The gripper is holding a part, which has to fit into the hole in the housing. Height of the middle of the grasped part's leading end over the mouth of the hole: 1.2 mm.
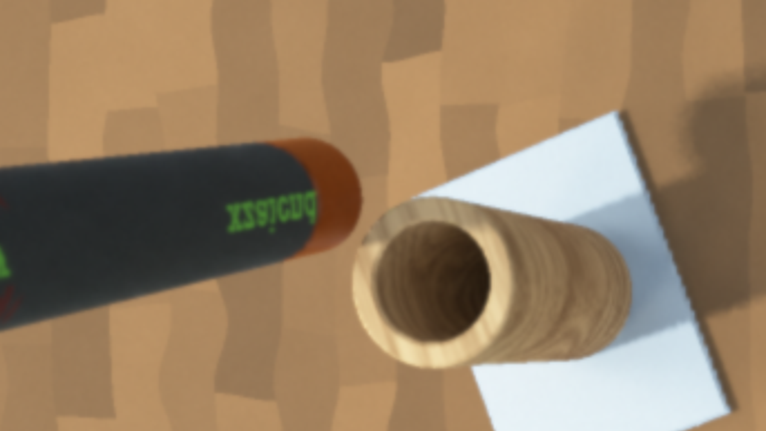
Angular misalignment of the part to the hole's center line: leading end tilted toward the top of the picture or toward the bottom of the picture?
up
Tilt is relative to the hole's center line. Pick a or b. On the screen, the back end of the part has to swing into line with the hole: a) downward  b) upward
b
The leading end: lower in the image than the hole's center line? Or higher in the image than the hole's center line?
higher
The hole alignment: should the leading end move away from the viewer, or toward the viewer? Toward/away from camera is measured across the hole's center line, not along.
toward
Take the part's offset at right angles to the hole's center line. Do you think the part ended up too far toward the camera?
No
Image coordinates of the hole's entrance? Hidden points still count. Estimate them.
[431, 281]
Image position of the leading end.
[312, 194]
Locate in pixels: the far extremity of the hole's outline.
[374, 273]
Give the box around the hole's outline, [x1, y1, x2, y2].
[374, 220, 489, 343]
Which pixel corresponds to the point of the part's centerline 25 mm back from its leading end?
[206, 213]
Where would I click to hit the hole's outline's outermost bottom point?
[423, 342]
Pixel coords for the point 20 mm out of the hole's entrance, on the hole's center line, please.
[360, 275]
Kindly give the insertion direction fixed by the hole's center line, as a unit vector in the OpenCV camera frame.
[0.19, 0.00, 0.98]
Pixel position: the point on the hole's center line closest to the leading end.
[427, 281]
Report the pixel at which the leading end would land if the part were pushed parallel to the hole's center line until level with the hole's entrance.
[316, 195]
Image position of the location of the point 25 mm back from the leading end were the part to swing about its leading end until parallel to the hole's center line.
[205, 175]
